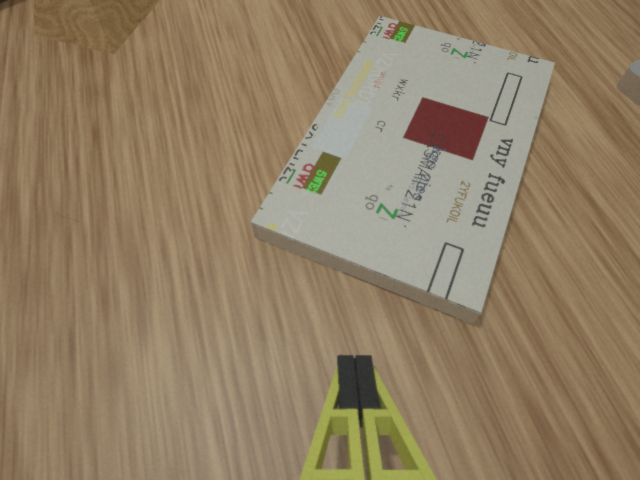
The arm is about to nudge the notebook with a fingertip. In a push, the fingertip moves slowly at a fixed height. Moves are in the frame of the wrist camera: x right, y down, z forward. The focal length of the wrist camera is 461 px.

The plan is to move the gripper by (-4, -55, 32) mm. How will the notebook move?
It slides, and turns clockwise by about 10° (seen from above).
